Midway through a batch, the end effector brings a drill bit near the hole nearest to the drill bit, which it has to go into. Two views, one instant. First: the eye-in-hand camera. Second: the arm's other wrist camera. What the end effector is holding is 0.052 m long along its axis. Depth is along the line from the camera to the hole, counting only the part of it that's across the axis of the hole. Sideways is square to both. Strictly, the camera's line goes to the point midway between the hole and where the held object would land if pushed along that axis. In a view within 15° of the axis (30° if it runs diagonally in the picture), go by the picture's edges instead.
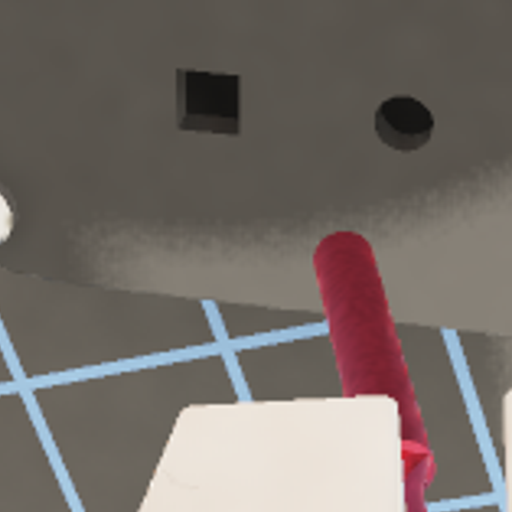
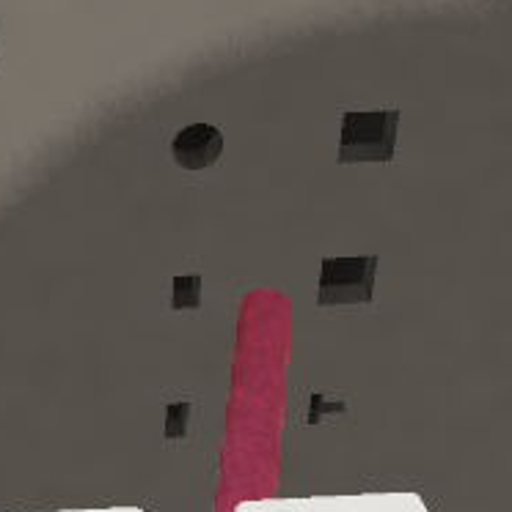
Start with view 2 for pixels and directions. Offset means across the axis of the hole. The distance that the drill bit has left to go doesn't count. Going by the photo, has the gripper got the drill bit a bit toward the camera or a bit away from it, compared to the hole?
A bit away from the camera, 0.6 mm.

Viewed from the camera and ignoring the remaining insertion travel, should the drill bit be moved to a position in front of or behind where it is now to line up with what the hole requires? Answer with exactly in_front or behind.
in_front

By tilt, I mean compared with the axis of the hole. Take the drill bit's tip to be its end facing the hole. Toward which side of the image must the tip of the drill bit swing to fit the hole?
Left

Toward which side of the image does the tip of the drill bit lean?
Right

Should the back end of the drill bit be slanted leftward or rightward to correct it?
It should be slanted rightward.
